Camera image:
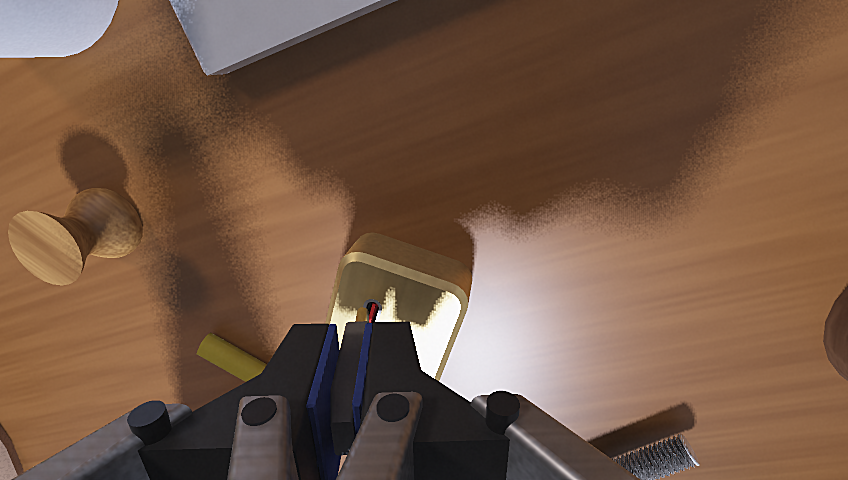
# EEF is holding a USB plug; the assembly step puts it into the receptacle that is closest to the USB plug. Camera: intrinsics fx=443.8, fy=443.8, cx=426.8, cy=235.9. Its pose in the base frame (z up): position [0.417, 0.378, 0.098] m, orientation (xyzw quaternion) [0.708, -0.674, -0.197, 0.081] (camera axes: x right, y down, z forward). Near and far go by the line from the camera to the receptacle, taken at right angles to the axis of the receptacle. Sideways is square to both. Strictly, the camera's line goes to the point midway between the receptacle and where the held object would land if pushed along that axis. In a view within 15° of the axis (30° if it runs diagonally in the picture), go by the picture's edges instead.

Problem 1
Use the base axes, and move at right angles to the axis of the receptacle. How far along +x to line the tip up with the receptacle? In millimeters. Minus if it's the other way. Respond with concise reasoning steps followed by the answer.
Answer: Move right ≈ 0.7 mm, along [-0.43, -0.90, 0.00]
Move to the far side ≈ -0.1 mm, along [-0.90, 0.43, 0.00]
x: 0.7 × -0.43 + -0.1 × -0.9 = -0.2 mm
So: -0.2
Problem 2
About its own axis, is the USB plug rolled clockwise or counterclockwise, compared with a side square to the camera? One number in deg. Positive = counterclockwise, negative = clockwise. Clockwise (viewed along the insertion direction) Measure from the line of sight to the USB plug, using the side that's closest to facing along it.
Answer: 12
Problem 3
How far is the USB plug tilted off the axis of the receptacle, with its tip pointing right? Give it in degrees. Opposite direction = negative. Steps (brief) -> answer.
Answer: Tip at (363, 321)
30 mm back along its center line: (345, 430)
If it were straight, that would be at (309, 421)
The difference has a component of 35.3 px right
At about 5.99 px/mm, that's 35.3 / 5.99 = 5.9 mm
Its rear end leans asin(5.9 / 30) = 11° that way, so its tip points left
So: -11
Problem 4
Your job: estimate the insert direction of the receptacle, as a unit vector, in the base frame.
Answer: [0.00, 0.00, -1.00]
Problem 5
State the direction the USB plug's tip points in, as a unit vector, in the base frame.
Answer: [0.05, 0.19, -0.98]
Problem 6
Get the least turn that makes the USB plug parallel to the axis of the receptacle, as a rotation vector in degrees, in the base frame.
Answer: [-11, 3, 0]
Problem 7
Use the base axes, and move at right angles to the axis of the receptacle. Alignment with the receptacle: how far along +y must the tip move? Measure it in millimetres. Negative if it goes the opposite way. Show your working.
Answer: Move right ≈ 0.7 mm, along [-0.43, -0.90, 0.00]
Move to the far side ≈ -0.1 mm, along [-0.90, 0.43, 0.00]
y: 0.7 × -0.9 + -0.1 × 0.43 = -0.7 mm
So: -0.7
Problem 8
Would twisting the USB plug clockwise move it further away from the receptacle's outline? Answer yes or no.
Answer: No
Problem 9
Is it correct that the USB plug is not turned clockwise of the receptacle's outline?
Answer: Yes
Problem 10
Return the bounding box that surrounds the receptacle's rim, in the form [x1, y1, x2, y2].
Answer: [361, 301, 378, 332]
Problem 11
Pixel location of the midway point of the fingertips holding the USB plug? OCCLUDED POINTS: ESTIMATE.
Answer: (356, 371)
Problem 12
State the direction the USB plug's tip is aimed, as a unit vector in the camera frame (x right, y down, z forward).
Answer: [-0.02, -0.43, 0.90]
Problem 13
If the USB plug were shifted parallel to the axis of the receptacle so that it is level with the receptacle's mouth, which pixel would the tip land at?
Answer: (367, 316)
